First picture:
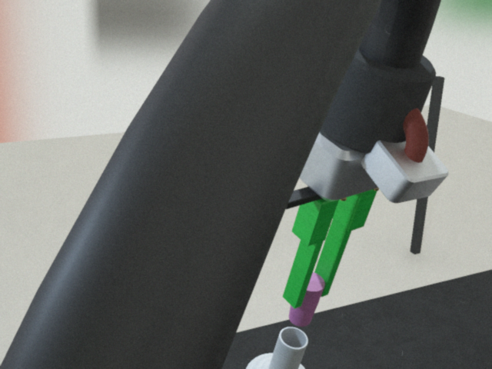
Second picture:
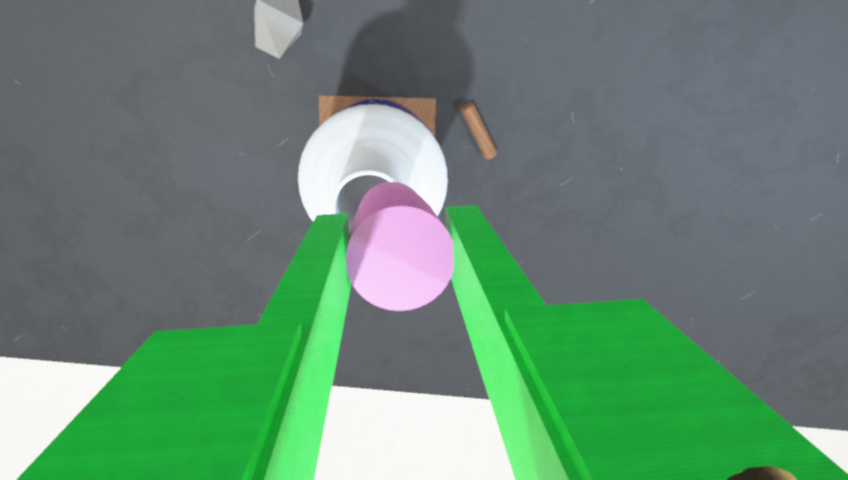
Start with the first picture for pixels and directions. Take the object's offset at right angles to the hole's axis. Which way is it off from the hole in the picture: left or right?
Left
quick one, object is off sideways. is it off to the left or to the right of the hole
to the left
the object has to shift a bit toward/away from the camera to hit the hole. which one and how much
away, 9.0 mm
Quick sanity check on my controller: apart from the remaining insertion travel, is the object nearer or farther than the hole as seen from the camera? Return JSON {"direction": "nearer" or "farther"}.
{"direction": "nearer"}
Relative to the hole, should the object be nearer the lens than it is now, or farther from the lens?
Farther
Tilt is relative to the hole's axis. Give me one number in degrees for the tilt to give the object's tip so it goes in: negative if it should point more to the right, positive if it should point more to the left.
+2°
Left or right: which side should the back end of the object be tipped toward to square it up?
Right
